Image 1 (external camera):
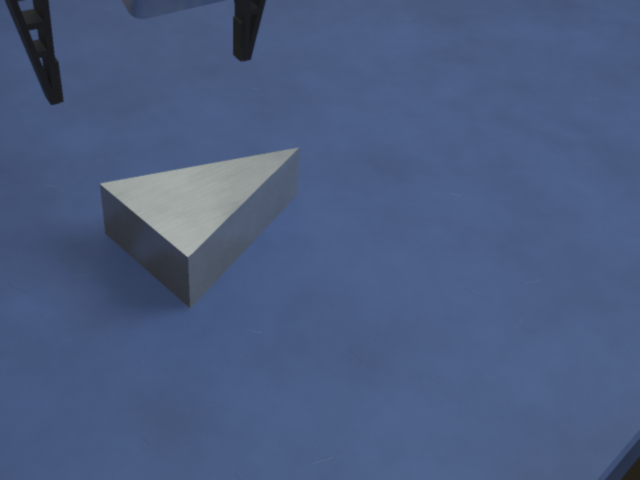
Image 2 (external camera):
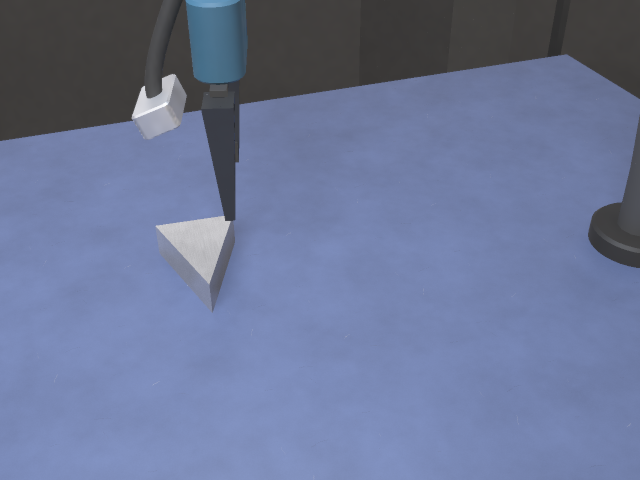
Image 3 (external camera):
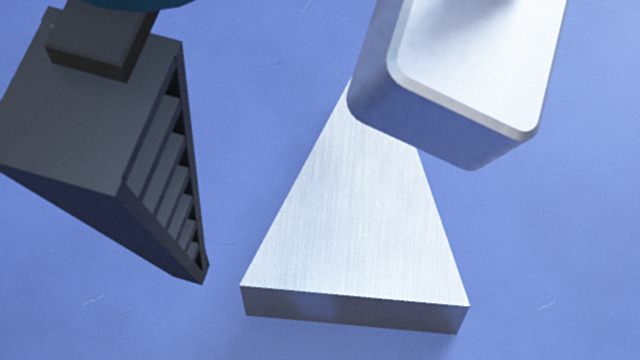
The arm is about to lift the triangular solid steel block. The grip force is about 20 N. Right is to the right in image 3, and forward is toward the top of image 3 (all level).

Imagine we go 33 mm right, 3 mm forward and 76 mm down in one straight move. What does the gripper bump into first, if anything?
The triangular solid steel block
